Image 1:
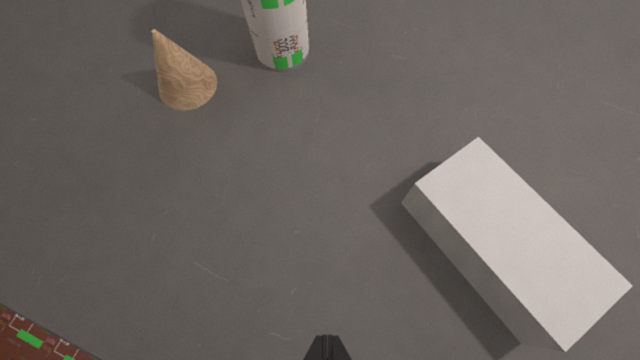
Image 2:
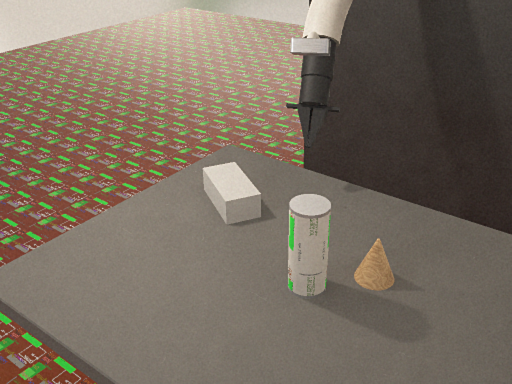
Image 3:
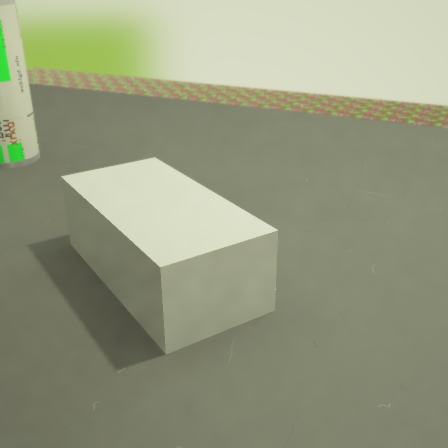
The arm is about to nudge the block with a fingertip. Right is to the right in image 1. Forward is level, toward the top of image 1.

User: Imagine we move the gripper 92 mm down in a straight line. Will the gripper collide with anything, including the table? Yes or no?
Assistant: Yes
